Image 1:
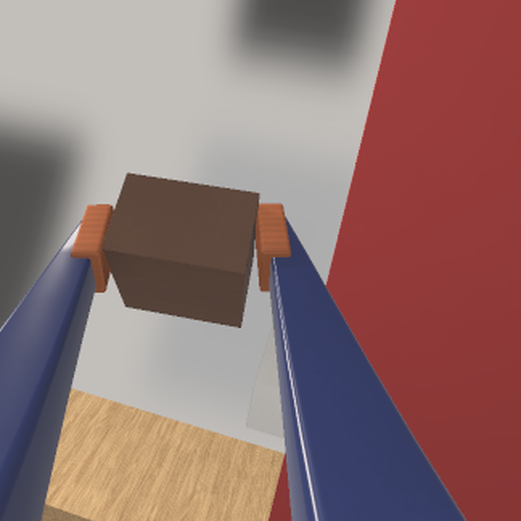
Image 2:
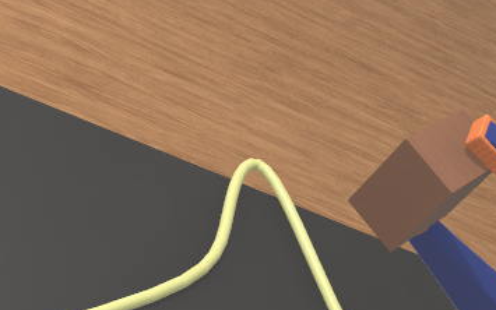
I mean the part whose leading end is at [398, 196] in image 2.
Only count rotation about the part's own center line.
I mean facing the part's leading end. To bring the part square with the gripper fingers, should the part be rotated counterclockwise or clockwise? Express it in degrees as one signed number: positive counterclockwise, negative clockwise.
-11.0
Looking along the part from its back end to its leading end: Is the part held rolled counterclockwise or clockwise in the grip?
clockwise
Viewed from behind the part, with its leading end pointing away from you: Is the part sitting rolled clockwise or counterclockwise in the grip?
clockwise
